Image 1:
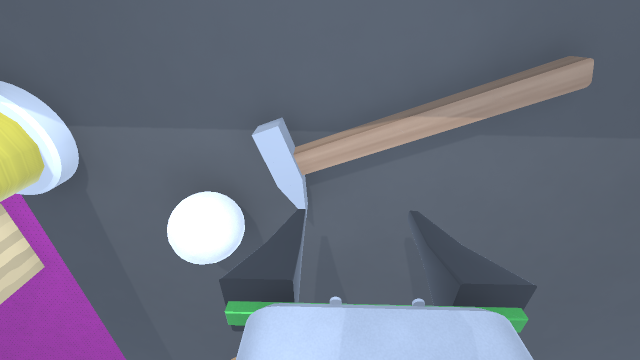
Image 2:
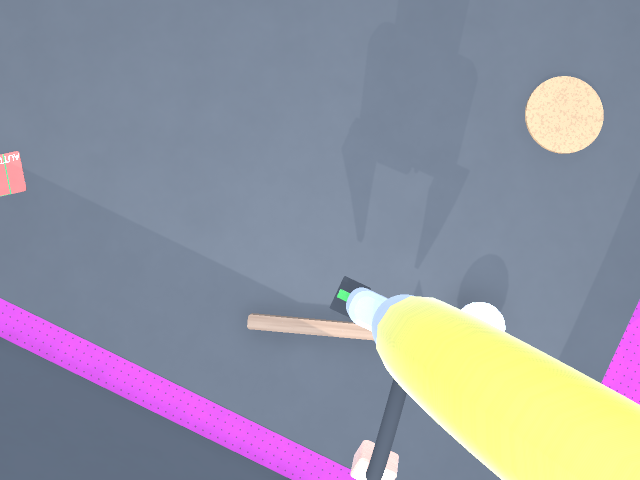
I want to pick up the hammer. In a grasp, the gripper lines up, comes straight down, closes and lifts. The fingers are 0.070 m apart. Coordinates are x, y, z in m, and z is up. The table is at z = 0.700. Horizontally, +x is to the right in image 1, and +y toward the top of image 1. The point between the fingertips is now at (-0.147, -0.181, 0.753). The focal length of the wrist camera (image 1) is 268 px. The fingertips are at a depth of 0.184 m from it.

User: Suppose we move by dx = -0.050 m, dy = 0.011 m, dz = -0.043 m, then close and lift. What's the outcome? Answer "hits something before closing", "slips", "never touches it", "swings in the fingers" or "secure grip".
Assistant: secure grip

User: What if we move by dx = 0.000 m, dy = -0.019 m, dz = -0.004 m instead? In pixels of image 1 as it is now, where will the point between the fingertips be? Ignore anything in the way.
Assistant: (354, 231)

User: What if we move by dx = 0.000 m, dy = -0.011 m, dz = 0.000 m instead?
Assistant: (356, 227)

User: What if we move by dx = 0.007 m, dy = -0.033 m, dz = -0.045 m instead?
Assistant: (357, 213)
